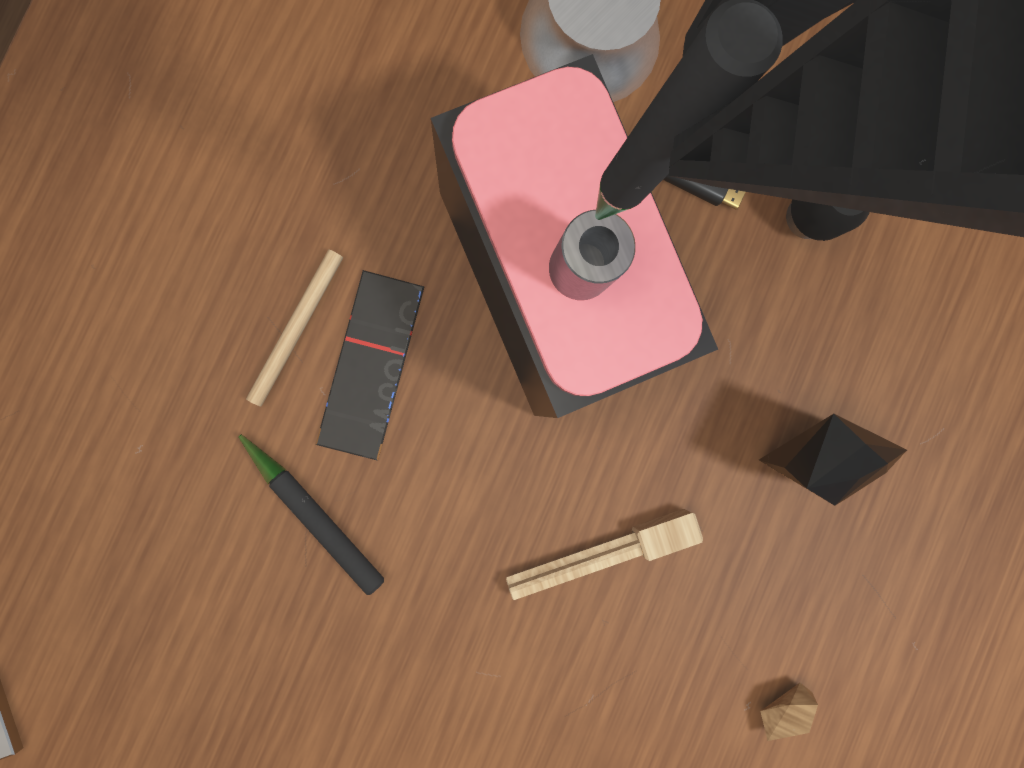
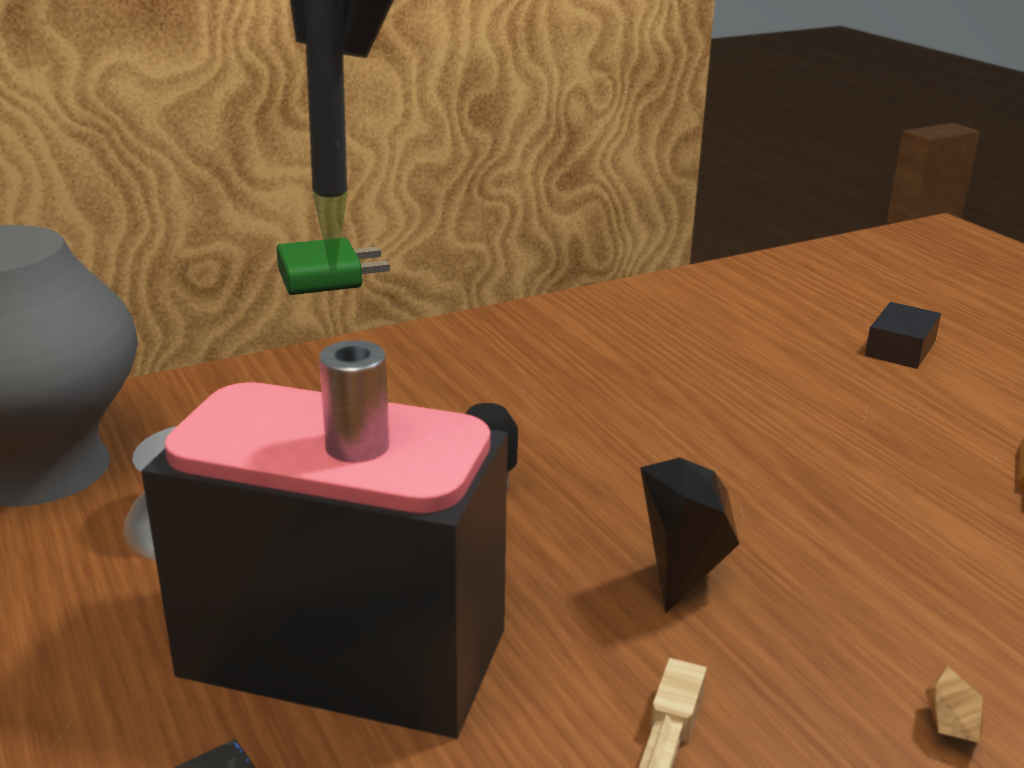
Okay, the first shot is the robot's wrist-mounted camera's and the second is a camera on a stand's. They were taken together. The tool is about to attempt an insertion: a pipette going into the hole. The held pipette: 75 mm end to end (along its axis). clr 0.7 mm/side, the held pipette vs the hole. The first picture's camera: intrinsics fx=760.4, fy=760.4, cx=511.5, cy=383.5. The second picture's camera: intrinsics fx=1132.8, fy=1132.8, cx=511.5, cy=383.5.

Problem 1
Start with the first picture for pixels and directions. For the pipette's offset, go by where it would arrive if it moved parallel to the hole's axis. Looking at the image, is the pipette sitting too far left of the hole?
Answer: Yes
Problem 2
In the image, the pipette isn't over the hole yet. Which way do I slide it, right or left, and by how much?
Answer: Right, 4.5 mm
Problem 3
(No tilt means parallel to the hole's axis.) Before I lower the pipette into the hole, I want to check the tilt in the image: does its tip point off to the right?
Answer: No
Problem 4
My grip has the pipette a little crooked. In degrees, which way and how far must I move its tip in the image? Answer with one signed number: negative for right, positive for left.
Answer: -2.2°
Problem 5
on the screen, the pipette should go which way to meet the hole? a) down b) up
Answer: a
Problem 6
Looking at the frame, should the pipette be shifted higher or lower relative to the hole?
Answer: Lower
